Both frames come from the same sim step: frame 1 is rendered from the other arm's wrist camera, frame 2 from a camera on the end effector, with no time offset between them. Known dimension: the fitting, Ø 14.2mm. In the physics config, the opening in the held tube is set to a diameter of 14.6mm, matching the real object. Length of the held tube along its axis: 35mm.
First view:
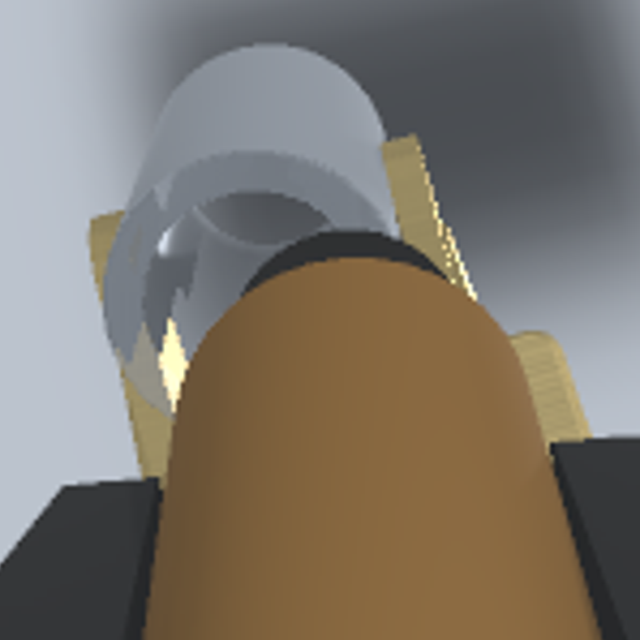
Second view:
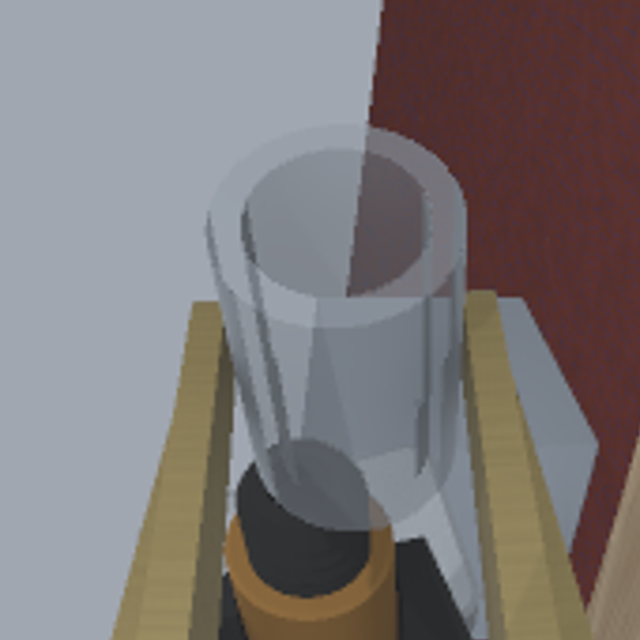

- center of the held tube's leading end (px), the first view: (254,299)
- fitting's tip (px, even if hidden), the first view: (346,320)
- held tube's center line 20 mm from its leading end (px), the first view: (263,212)
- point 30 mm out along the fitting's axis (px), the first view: (335,165)
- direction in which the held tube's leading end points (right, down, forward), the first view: [0.05, 0.10, -0.99]
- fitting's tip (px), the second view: (299,482)
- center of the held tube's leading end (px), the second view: (355,442)
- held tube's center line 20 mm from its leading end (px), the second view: (345,331)
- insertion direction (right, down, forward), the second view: [0.06, 0.79, 0.61]
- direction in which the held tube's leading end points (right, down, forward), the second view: [0.06, 0.75, 0.66]
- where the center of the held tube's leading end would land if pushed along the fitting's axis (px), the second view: (358,482)
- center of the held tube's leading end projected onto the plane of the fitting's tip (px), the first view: (251,350)
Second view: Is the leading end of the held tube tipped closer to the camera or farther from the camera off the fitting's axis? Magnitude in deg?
3.5° farther
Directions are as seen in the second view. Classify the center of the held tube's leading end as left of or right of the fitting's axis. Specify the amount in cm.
0.60 cm right
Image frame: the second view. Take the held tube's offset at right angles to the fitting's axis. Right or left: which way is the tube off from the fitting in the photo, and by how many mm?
Right, 6.0 mm
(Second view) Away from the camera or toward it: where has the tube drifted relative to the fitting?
Toward it
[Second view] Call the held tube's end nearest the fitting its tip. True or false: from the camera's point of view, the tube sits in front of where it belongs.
True
